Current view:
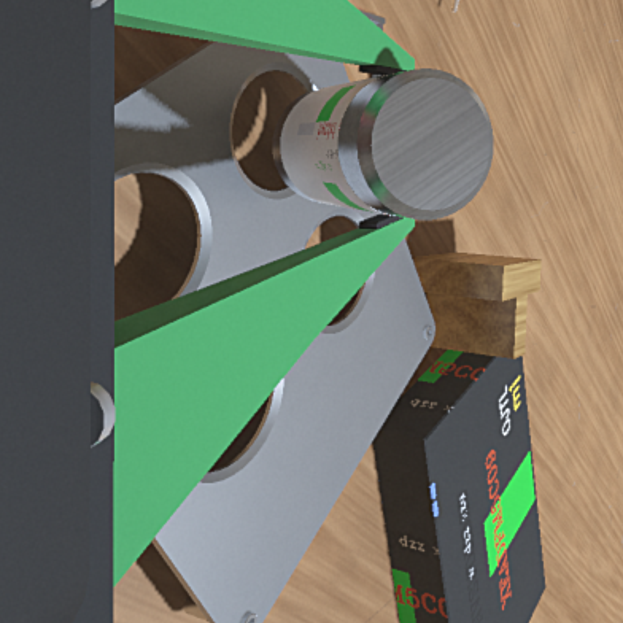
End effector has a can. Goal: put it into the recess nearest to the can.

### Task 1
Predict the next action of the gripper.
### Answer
Swing the can's rear end 32° to the far side, pivoting on its leading end. Move the can 3.6 mm toward the top of the picture and 5.5 mm to the near side. Then guide it straight in.
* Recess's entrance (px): [281, 130]
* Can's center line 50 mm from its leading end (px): [412, 144]
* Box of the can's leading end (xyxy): [278, 96, 373, 194]
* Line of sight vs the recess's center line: 48°
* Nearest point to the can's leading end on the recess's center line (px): [313, 130]
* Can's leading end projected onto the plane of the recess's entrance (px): [296, 144]
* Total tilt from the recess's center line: 32°
